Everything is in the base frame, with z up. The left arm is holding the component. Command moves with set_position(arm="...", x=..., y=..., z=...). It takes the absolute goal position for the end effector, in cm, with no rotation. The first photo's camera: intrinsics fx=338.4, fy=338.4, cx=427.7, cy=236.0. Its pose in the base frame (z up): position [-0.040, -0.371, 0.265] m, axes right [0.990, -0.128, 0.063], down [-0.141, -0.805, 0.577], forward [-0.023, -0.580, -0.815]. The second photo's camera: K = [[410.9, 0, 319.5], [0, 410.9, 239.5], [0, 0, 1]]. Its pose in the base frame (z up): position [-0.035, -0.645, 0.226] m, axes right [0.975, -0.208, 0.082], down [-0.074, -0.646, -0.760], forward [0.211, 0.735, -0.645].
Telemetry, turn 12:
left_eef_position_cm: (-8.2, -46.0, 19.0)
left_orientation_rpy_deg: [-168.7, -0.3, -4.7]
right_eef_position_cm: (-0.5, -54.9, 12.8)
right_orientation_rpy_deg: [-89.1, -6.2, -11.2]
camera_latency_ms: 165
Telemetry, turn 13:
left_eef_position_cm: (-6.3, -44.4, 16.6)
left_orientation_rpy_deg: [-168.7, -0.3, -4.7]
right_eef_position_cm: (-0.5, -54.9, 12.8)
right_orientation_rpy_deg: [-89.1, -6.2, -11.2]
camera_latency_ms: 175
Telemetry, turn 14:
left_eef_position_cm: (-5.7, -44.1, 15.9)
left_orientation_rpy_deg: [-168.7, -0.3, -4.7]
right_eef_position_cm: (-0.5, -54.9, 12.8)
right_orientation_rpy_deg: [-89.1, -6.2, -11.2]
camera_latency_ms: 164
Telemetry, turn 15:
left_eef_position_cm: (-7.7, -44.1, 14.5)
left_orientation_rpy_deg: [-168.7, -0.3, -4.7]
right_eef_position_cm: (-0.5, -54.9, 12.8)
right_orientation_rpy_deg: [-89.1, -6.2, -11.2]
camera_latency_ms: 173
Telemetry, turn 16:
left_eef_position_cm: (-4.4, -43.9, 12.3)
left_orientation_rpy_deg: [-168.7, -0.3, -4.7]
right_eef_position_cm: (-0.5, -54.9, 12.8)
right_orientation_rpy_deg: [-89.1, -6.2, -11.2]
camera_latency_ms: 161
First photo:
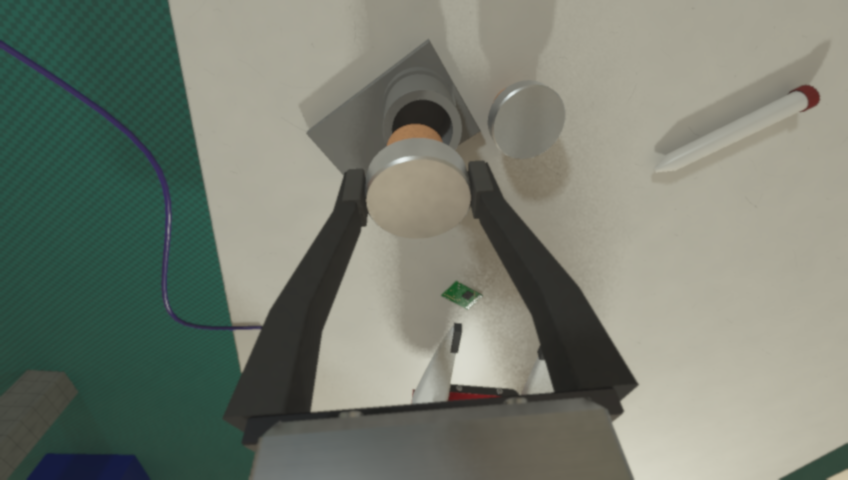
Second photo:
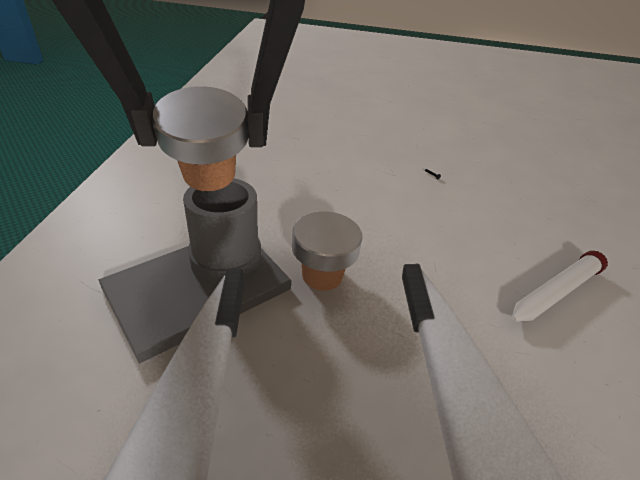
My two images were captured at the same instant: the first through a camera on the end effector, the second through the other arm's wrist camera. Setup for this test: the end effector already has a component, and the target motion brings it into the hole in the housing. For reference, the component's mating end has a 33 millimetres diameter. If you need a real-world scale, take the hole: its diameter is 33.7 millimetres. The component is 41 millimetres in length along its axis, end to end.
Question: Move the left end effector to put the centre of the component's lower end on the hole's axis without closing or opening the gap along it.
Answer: set_position(arm="left", x=-3.9, y=-43.6, z=12.3)
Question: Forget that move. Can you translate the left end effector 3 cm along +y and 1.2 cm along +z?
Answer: set_position(arm="left", x=-4.4, y=-40.9, z=13.5)
